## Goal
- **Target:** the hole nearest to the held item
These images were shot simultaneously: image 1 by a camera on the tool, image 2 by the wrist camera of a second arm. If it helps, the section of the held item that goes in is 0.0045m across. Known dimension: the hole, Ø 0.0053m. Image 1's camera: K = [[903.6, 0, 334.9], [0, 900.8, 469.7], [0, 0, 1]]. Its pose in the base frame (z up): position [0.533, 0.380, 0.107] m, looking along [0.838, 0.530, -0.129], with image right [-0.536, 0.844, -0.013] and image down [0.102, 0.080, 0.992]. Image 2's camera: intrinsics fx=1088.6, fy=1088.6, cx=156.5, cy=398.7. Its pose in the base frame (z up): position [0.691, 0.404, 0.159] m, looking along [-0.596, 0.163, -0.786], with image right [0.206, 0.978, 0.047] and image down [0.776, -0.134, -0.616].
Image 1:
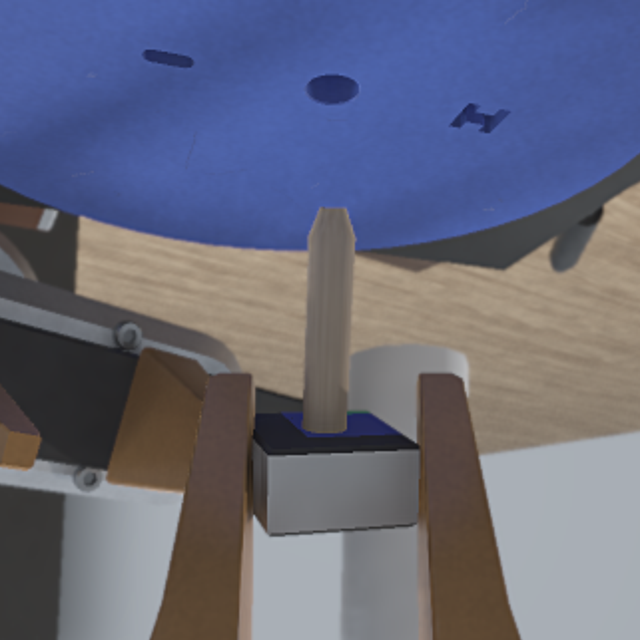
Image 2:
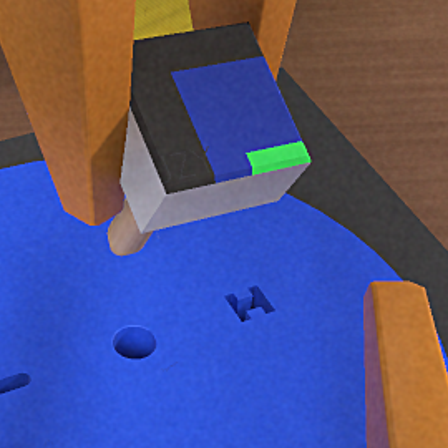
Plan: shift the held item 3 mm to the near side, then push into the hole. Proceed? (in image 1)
No. That move goes the wrong way. Tilt the held item's back end 24° to the near side, pivoting on its leading end. Shift the held item 3 mm to the far side. Then guide it straight in.
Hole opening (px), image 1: (332, 90)
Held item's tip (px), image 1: (333, 207)
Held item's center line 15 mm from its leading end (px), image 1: (326, 365)
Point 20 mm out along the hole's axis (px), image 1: (330, 284)
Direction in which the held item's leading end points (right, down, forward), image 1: [0.04, -0.96, -0.29]
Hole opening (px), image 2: (134, 341)
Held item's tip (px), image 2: (119, 246)
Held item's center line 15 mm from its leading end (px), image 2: (160, 182)
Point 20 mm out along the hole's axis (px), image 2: (140, 220)
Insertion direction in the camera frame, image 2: [-0.05, 0.62, 0.79]
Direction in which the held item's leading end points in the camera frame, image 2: [-0.30, 0.31, 0.90]
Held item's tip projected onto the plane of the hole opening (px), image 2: (117, 326)
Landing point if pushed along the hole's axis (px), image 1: (335, 71)
